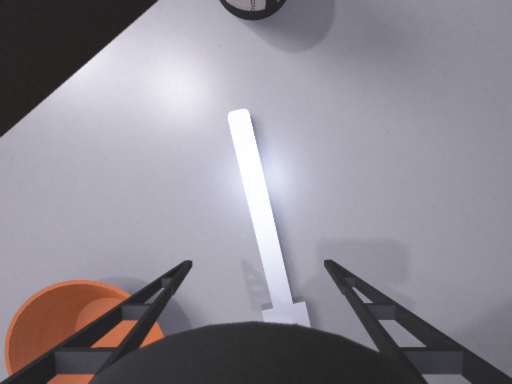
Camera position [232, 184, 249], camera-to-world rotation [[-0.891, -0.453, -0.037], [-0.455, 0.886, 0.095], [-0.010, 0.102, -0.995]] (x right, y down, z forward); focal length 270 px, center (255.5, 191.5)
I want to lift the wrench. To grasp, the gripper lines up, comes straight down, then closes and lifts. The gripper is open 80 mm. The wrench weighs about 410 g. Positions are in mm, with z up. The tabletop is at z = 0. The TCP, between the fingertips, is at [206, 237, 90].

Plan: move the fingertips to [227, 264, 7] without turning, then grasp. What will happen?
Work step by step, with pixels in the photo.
Open fingertips: [181, 245] and [268, 244]
Their height above the table: 7 mm
Way in: a finger hits the wrench at [268, 247].
Answer: A finger hits the wrench on the way in.

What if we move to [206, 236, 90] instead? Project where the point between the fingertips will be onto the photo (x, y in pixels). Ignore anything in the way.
[259, 261]

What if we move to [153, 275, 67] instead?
[299, 329]

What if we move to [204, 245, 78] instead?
[254, 267]

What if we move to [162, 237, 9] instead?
[300, 251]

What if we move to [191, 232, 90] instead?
[283, 266]

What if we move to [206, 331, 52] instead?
[203, 348]

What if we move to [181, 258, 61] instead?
[274, 288]
